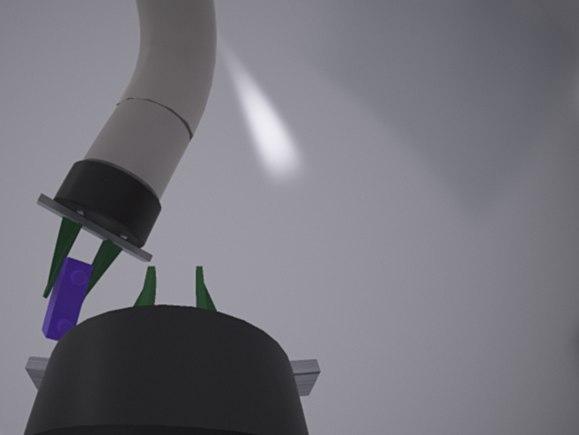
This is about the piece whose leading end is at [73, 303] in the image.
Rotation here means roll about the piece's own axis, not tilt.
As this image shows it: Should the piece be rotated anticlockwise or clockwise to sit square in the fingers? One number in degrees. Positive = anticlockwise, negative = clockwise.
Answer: -8.1
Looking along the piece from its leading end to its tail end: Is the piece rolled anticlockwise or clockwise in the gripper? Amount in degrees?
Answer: 8.1° anticlockwise
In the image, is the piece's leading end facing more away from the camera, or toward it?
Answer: Toward
